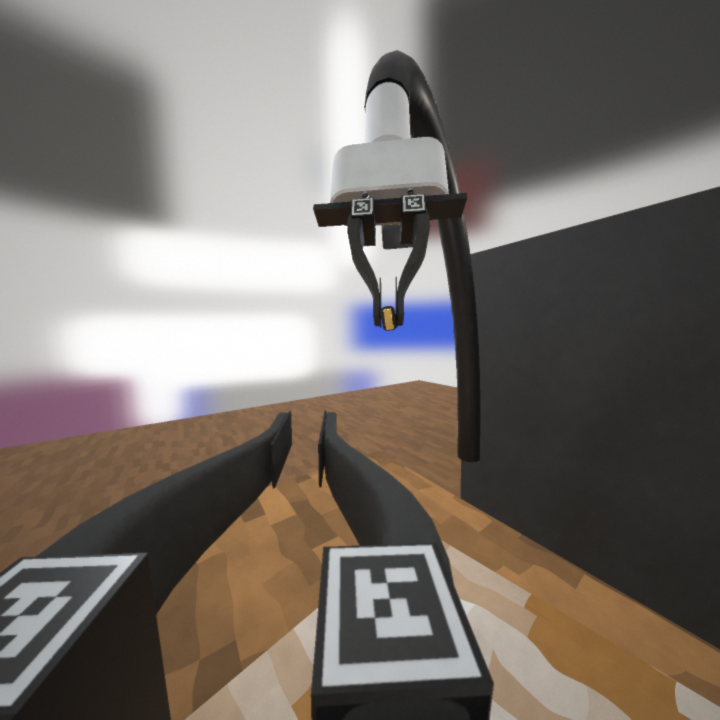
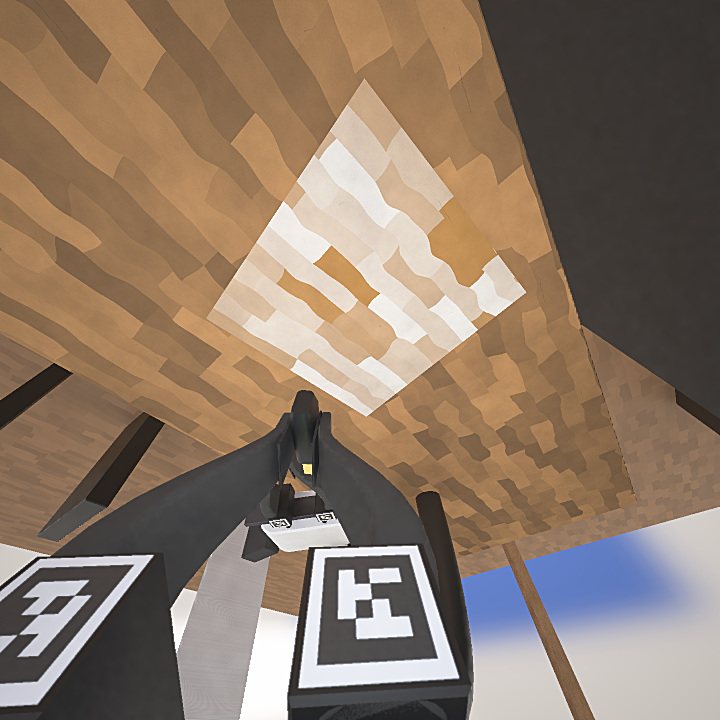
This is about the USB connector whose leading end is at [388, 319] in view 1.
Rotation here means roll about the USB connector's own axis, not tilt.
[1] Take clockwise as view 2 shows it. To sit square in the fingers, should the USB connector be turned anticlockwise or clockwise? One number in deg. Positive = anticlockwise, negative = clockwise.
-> 7.6
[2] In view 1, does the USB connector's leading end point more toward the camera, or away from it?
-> toward
